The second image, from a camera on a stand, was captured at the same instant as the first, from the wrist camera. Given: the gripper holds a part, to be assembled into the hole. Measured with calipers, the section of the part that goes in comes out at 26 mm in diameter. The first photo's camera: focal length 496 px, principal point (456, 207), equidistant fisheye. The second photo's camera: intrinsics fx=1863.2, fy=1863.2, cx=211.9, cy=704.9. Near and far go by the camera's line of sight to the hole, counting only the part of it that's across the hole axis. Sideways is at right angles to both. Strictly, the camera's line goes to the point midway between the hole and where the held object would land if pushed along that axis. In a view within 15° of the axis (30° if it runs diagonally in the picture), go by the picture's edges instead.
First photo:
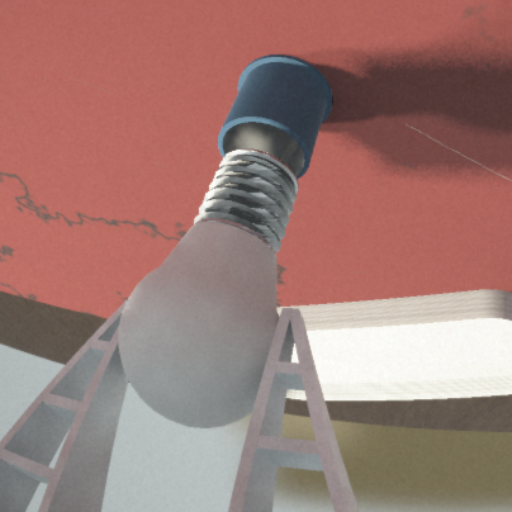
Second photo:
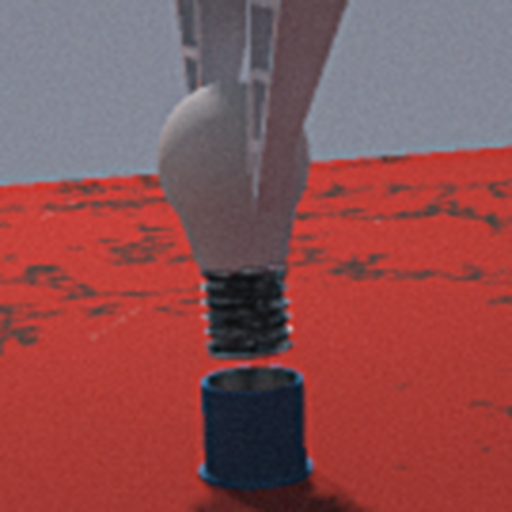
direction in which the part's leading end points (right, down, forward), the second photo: [0.09, 0.93, 0.36]
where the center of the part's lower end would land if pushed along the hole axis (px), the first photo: (267, 155)
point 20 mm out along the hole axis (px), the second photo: (249, 310)
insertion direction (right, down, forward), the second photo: [0.05, 0.91, 0.42]
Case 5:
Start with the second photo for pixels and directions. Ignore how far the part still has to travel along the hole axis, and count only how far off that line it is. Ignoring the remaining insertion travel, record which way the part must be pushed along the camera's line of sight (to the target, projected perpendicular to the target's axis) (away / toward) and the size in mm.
Away, 1.5 mm
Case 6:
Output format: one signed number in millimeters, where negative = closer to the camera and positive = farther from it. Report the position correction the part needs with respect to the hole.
1.5
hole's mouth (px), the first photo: (262, 153)
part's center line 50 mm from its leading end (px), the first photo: (205, 329)
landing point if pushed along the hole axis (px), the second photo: (251, 380)
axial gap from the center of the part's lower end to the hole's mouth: 8.3 mm
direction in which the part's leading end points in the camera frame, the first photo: [0.09, -0.81, 0.59]
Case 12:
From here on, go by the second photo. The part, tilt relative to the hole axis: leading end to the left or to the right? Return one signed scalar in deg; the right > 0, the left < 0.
2.6
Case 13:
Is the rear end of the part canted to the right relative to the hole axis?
no
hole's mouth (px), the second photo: (252, 378)
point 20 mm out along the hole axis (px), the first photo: (245, 204)
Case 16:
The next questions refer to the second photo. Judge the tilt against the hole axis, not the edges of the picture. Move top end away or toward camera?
toward
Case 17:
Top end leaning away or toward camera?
away
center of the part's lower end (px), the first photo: (260, 175)
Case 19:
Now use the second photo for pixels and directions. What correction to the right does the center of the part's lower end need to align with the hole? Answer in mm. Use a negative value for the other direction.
0.2
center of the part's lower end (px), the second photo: (250, 352)
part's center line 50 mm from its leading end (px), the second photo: (234, 174)
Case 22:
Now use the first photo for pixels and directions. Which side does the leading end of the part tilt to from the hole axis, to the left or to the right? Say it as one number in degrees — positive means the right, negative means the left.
2.8
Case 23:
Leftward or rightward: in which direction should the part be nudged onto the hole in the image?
Leftward
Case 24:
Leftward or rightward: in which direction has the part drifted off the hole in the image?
Rightward
